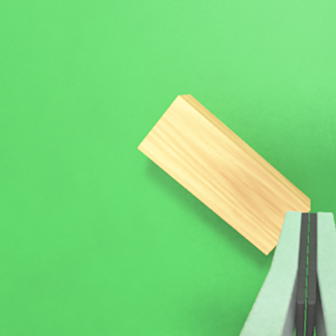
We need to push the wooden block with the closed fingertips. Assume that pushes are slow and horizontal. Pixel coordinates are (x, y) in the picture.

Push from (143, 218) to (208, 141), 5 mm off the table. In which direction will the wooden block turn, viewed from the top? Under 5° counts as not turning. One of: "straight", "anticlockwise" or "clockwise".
clockwise
